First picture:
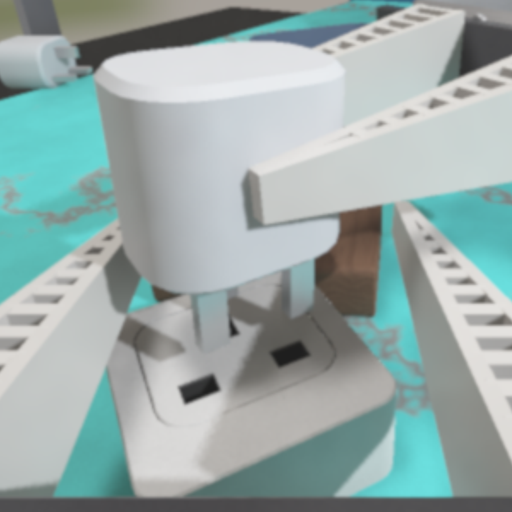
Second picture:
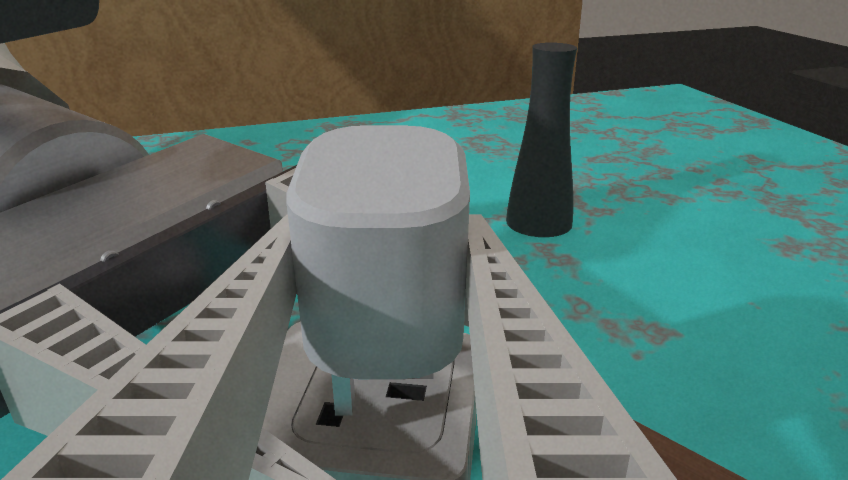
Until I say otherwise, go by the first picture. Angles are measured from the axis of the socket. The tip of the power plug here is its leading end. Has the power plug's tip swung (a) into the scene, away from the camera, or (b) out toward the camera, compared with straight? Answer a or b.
b
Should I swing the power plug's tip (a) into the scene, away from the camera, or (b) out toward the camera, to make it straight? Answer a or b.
a
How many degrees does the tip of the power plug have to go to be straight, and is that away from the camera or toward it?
2°, away from the camera
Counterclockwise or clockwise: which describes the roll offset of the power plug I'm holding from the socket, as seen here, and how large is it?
Counterclockwise, 8°.
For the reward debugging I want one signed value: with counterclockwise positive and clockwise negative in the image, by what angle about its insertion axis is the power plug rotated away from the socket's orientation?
8°
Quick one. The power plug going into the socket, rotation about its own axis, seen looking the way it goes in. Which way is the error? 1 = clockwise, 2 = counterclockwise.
2
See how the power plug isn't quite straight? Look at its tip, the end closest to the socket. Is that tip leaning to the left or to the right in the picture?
Left
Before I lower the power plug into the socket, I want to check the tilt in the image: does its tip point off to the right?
No
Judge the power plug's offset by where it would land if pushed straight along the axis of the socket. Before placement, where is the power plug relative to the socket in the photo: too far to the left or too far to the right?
It's too far to the right.
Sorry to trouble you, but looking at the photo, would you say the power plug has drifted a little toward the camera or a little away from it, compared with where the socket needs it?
away
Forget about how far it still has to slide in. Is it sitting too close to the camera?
No
